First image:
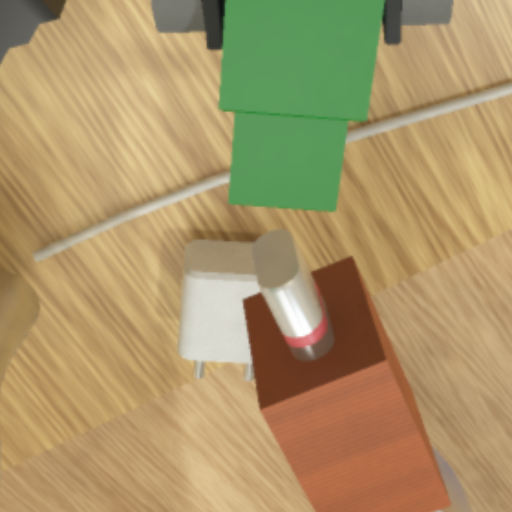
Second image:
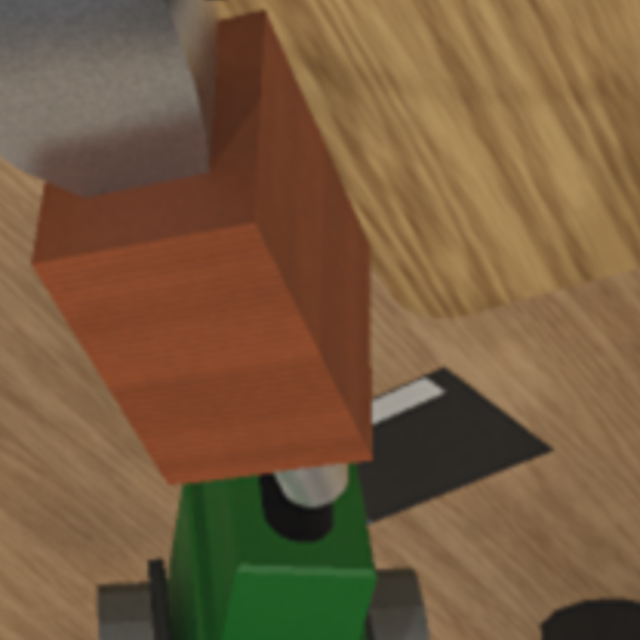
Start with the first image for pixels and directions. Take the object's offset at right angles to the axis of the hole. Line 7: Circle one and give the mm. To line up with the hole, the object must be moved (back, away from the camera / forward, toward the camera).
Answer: Back, away from the camera, 3.9 mm
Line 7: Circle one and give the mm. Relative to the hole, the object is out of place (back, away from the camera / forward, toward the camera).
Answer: Forward, toward the camera, 3.9 mm
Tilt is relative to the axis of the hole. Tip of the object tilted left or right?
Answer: Left
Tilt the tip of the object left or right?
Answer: Right
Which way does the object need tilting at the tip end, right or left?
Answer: Right
